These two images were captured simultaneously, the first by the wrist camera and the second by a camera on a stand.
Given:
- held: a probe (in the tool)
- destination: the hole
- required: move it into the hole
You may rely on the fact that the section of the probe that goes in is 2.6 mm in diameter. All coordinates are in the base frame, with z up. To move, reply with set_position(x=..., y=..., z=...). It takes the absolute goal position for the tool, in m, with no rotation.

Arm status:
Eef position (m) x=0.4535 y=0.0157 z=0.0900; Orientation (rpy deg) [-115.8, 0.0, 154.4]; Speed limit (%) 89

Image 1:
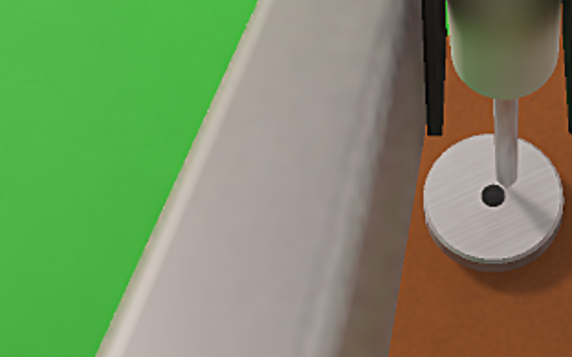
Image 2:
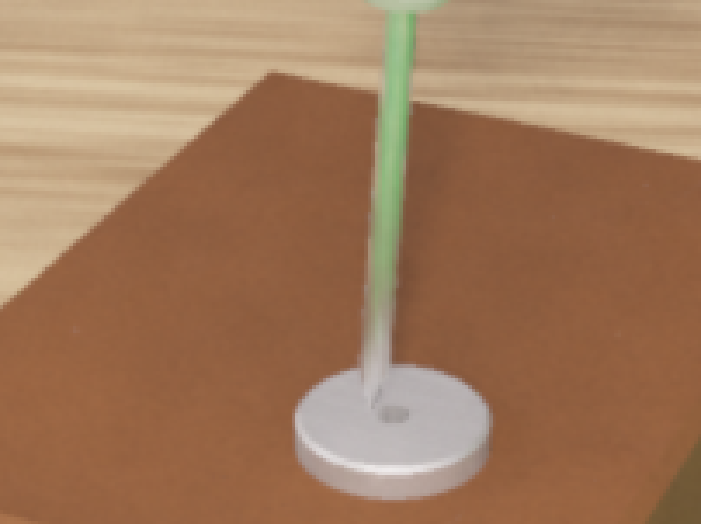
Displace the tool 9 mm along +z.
set_position(x=0.4535, y=0.0157, z=0.0990)
